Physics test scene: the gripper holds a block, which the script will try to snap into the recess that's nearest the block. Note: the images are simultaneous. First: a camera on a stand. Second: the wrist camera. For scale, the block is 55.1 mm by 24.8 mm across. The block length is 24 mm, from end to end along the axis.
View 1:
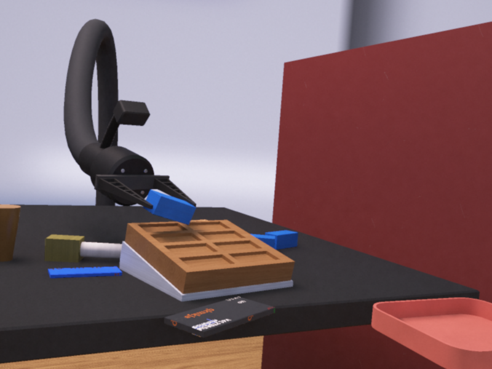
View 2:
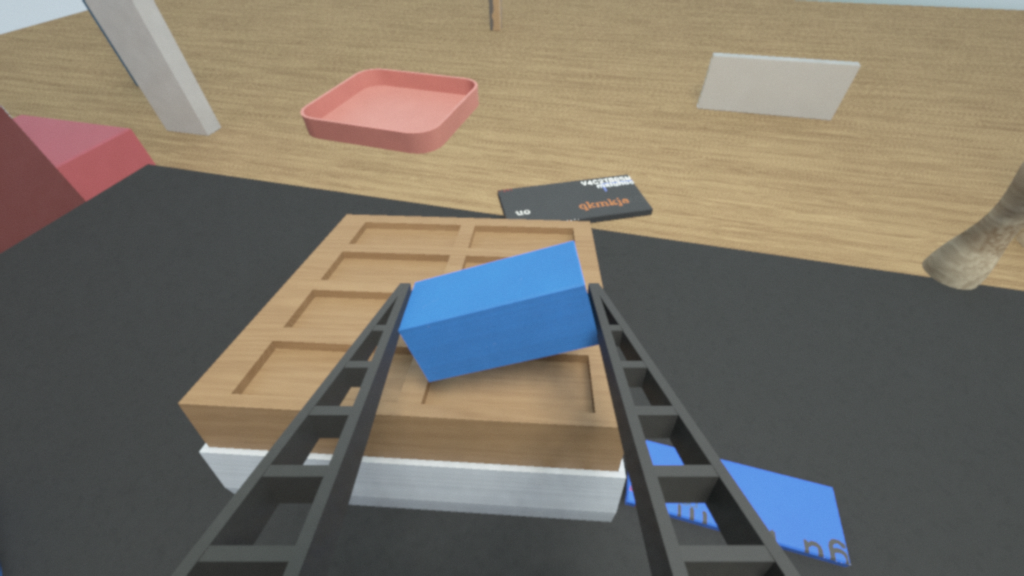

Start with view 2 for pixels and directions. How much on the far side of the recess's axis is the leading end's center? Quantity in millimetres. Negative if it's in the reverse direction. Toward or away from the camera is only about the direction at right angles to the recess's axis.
+4

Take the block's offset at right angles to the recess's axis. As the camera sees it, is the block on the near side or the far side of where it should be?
the far side

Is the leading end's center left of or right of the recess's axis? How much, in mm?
Right, 1 mm

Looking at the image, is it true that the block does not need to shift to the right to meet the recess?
Yes

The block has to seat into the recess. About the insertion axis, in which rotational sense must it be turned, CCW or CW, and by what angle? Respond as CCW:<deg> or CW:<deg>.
CW:4

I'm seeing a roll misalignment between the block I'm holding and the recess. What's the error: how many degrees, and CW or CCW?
4° CCW

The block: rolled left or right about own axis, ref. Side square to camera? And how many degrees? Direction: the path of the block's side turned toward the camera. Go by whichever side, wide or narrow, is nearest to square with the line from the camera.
Left, 15°
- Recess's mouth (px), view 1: (162, 227)
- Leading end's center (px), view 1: (165, 216)
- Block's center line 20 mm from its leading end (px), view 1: (172, 201)
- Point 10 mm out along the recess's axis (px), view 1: (164, 219)
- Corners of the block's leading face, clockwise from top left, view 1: (143, 207), (177, 218), (187, 224), (153, 214)
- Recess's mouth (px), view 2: (510, 378)
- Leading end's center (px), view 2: (512, 338)
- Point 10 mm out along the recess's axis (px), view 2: (510, 357)
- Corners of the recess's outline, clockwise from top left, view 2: (437, 348), (588, 355), (595, 413), (421, 403)
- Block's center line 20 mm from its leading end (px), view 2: (493, 291)
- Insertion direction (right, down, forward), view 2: [0.00, 0.82, 0.58]
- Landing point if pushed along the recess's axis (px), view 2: (512, 370)
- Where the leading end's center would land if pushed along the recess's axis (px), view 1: (163, 228)

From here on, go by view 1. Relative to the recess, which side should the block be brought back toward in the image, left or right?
Left

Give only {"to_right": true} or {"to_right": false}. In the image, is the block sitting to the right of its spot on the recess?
{"to_right": true}
